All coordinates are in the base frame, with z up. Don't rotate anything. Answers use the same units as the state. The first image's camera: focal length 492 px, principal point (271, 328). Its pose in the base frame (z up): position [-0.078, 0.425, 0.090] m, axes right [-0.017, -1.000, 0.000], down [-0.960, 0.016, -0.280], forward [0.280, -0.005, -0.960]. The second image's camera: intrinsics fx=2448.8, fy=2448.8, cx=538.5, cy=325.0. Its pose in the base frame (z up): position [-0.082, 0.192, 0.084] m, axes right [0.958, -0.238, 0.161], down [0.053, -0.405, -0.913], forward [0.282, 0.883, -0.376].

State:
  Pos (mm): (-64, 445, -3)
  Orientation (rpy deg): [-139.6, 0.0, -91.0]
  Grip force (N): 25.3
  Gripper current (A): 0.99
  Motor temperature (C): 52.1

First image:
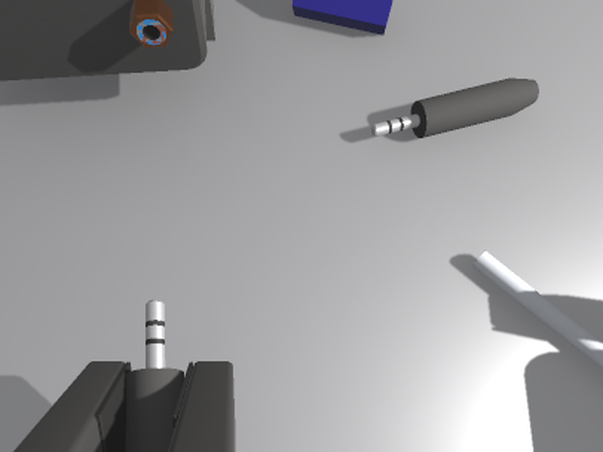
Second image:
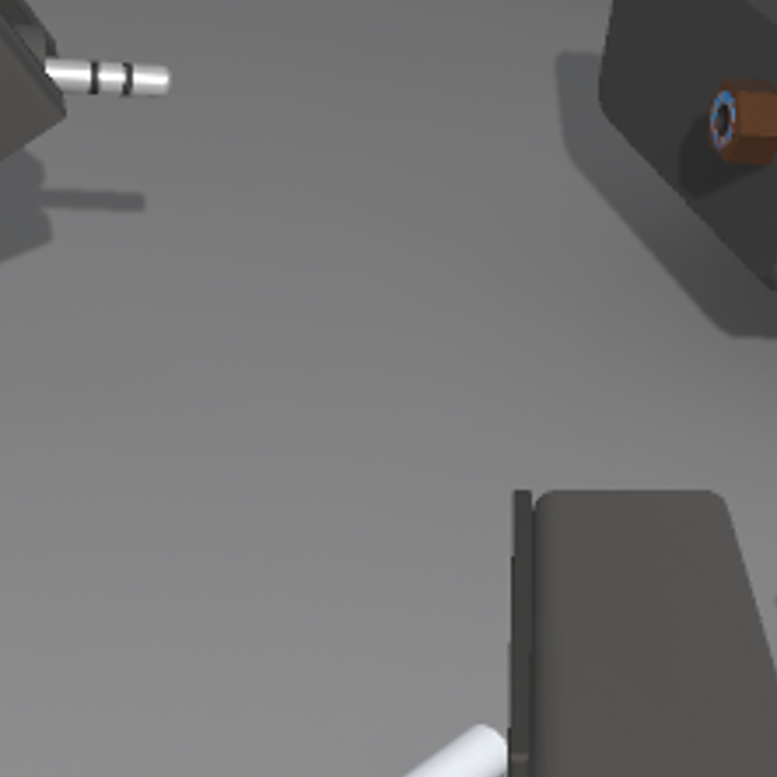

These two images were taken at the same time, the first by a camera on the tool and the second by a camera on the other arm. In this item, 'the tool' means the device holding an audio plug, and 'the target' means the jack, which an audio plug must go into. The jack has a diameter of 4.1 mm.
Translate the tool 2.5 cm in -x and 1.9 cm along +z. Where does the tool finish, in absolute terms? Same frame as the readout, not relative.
(-89, 445, 16)
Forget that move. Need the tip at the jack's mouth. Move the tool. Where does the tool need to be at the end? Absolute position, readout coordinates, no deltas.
(2, 449, -3)
